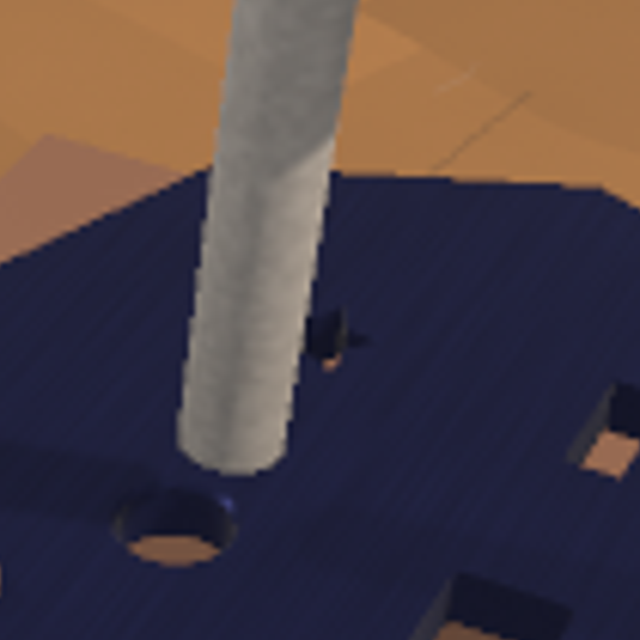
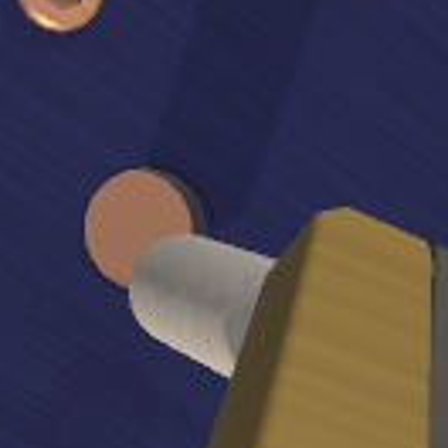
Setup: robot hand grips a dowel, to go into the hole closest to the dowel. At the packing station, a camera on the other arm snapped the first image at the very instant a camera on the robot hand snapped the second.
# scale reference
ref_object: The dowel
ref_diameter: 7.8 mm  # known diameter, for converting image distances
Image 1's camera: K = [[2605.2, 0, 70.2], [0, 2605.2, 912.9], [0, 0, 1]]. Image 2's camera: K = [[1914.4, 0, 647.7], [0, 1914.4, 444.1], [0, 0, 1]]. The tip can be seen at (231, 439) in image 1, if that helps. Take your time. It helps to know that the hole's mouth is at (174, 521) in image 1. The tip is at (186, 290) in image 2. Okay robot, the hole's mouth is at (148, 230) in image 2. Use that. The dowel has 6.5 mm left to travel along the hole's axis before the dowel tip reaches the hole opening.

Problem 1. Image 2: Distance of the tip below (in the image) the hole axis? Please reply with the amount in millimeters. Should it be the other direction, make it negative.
+4.1

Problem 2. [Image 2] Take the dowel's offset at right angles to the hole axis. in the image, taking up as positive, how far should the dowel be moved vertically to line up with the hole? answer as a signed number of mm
+4.1 mm

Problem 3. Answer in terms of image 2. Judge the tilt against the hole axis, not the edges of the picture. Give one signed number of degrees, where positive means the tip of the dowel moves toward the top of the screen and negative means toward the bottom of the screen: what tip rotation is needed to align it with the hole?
-4

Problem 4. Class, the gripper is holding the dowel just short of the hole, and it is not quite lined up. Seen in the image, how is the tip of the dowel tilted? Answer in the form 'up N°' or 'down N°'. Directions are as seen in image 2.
up 4°
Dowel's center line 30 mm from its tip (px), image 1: (286, 65)
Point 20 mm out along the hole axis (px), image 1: (185, 293)
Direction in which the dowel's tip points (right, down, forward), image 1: [-0.07, 0.67, 0.74]
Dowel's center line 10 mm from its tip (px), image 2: (224, 307)
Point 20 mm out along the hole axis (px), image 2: (224, 233)
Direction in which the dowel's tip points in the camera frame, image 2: [-0.46, -0.18, 0.87]
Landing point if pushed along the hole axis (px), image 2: (163, 287)
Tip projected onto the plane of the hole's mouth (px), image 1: (226, 509)

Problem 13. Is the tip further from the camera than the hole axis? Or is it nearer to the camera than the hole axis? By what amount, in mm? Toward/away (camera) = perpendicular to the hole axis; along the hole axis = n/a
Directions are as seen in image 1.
Further, 1.7 mm

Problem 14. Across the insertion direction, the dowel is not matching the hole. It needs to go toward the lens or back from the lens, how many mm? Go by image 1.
Toward the lens, 1.7 mm.

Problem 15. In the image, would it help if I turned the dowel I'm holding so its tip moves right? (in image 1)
Yes

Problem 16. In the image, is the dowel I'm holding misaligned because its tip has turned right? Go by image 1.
No
